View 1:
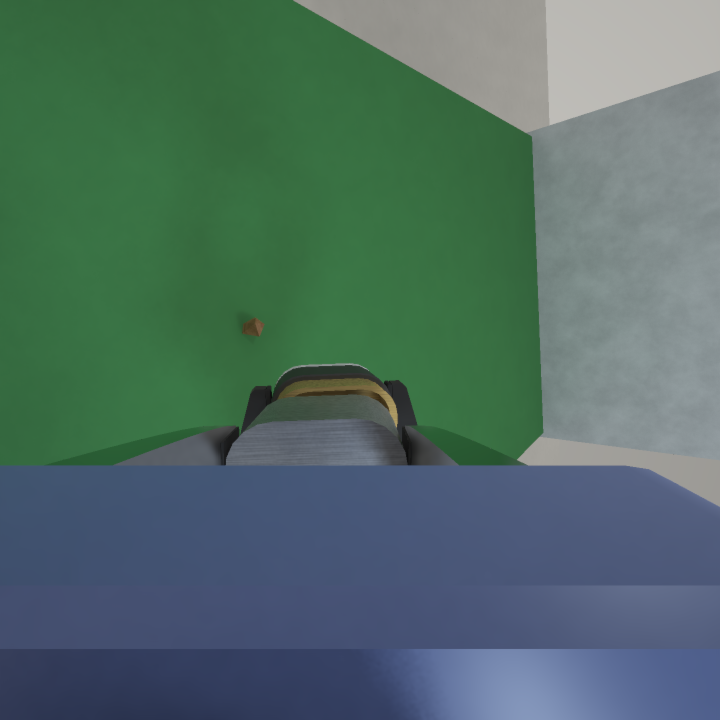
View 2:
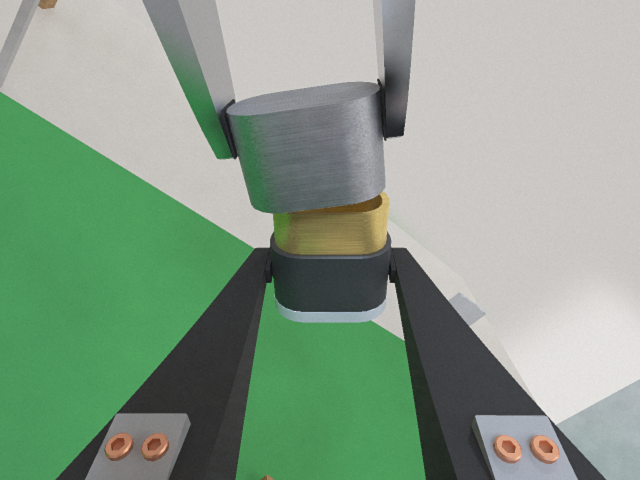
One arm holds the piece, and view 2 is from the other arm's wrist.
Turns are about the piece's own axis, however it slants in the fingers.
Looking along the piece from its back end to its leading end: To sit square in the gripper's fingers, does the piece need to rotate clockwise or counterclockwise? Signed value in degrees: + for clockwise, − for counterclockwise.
2

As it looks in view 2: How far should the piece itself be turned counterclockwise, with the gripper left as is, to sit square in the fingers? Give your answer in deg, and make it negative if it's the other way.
-2

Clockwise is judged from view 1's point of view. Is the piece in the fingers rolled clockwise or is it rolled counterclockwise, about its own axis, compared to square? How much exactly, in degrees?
2 degrees counterclockwise

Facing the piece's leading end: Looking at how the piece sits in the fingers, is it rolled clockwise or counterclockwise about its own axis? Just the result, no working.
clockwise
